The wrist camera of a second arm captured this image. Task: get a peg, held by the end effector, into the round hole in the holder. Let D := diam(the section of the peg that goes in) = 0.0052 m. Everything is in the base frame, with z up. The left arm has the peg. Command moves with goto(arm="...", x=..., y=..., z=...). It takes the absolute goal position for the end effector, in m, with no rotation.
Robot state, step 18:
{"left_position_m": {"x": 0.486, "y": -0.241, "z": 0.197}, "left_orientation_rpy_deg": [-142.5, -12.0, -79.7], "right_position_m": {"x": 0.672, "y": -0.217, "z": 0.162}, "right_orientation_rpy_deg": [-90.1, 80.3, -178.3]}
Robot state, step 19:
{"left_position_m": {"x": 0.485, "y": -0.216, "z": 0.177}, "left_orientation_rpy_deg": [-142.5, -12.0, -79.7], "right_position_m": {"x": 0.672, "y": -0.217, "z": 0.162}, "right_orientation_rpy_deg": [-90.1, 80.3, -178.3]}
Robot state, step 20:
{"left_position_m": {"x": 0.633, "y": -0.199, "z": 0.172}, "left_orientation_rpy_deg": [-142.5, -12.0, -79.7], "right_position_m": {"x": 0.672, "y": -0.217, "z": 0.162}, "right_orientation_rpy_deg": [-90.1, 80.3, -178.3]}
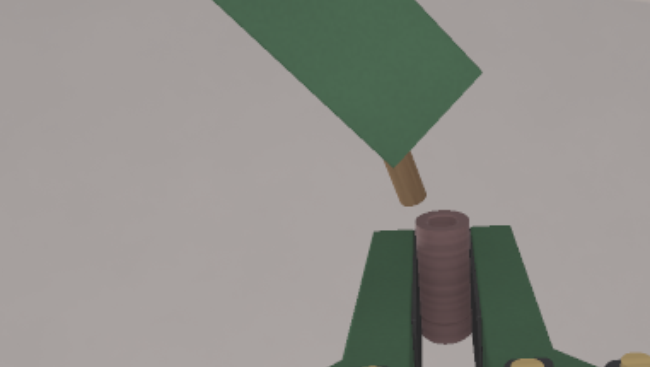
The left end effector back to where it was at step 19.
goto(arm="left", x=0.485, y=-0.216, z=0.177)
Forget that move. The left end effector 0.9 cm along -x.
goto(arm="left", x=0.624, y=-0.199, z=0.172)
